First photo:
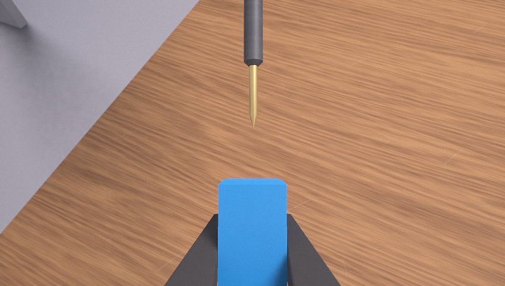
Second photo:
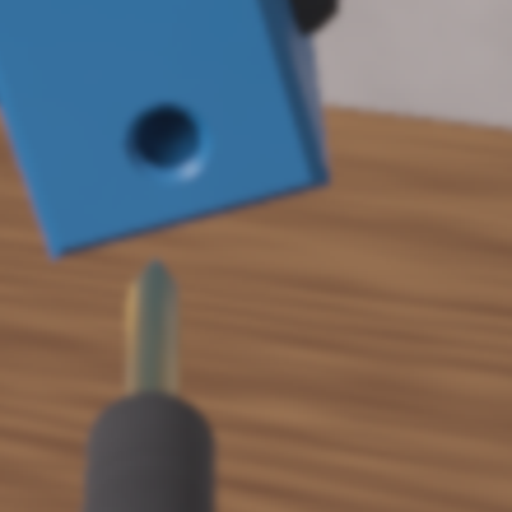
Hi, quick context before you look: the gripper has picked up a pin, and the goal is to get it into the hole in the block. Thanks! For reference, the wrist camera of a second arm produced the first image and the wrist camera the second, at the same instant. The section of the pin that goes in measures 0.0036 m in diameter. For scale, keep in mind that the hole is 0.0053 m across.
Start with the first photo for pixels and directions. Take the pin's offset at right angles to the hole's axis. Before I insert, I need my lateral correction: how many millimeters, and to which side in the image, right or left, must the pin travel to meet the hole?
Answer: 1 mm, left
